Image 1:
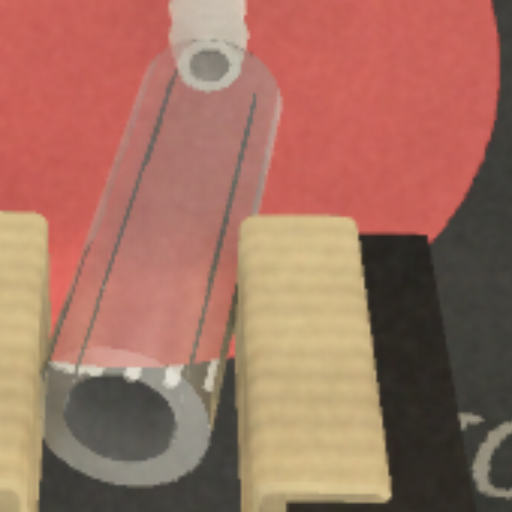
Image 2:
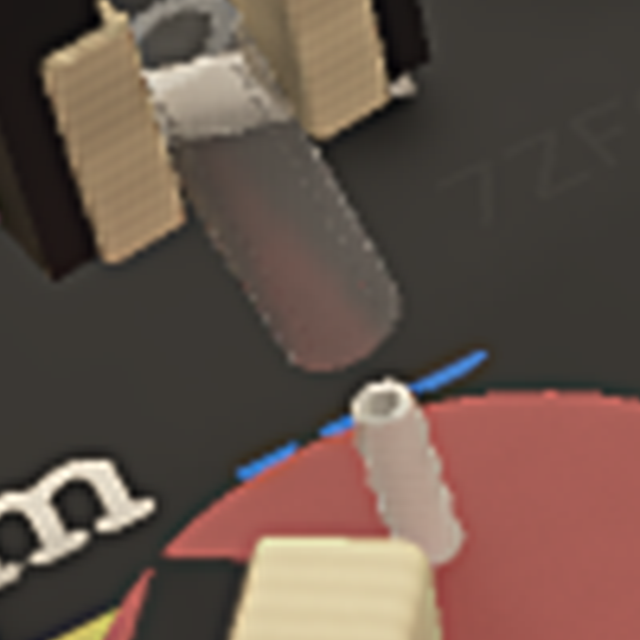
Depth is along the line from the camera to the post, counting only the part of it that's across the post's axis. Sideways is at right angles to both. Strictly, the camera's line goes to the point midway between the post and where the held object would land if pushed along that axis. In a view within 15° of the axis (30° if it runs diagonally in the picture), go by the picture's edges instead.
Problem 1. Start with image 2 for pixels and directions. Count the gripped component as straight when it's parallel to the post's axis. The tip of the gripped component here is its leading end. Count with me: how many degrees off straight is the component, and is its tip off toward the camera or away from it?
3 degrees, away from the camera.

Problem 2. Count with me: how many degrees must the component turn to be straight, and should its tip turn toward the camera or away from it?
3 degrees, toward the camera.

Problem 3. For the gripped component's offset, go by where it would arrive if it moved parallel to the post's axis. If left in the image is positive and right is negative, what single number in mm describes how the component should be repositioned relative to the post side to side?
-1 mm

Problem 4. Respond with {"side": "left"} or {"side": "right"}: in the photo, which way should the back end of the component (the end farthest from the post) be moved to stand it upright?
{"side": "right"}

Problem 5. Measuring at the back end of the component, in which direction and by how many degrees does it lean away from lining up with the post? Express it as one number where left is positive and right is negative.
+10°

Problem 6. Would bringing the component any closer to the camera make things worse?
No

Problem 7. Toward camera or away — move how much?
3 mm toward the camera.
